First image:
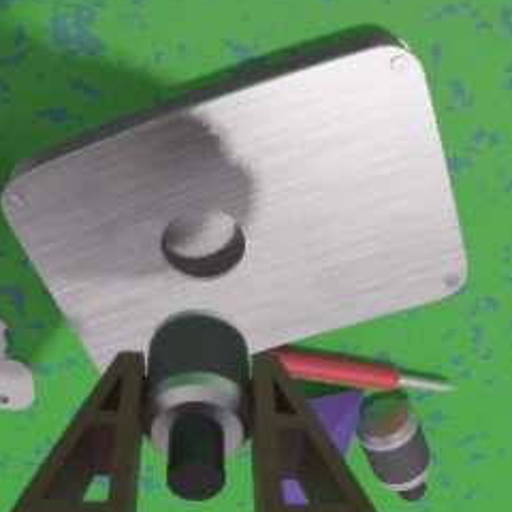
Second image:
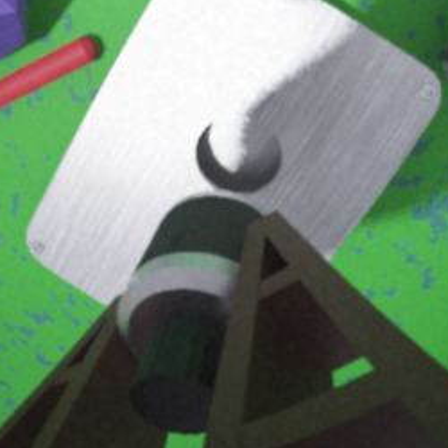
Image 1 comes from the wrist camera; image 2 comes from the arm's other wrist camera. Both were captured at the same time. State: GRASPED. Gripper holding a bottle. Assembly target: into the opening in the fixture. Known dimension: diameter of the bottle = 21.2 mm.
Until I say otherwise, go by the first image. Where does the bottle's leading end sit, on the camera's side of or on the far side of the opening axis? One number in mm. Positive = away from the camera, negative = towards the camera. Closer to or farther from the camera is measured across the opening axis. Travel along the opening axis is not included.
-1
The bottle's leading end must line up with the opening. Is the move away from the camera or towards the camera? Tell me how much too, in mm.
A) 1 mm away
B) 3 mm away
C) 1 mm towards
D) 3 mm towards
A
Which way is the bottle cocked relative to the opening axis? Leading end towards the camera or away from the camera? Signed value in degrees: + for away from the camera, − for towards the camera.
0
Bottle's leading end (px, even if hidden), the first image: (198, 343)
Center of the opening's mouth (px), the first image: (202, 246)
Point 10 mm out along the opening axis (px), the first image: (202, 266)
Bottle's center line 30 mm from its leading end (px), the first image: (196, 442)
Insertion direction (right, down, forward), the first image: [-0.03, -0.68, 0.73]
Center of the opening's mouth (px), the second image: (237, 156)
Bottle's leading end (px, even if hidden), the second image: (220, 239)
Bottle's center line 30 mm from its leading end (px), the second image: (191, 351)
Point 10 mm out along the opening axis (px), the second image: (233, 170)
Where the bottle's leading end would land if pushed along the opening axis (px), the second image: (241, 158)
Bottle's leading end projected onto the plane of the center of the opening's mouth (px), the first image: (200, 243)
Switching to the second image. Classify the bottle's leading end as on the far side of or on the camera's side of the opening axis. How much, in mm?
0 mm
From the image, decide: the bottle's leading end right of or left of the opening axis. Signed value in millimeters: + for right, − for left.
+1
